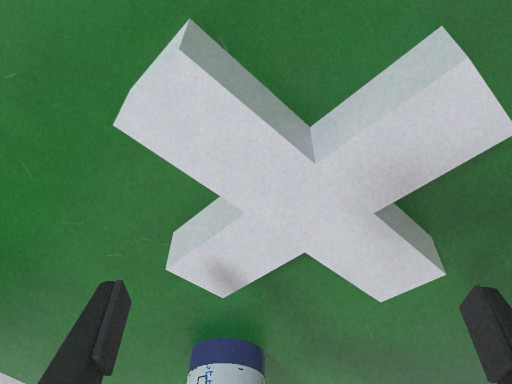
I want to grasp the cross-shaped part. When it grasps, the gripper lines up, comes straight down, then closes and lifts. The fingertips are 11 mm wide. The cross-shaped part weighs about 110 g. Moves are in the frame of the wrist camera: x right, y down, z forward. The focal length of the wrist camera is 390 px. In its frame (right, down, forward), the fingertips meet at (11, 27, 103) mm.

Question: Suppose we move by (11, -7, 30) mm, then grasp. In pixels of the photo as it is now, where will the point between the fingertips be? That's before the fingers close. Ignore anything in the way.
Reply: (320, 249)

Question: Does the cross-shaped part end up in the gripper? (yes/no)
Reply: no

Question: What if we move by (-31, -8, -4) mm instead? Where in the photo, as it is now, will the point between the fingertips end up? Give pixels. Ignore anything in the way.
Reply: (174, 264)

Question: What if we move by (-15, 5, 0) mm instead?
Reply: (240, 313)

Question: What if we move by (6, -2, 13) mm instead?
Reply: (311, 276)

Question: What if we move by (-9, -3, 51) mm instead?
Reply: (261, 250)

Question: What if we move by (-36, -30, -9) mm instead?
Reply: (150, 180)

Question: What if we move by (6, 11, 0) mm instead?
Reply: (320, 336)

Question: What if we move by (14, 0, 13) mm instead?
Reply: (338, 281)

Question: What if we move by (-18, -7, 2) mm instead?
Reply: (227, 264)
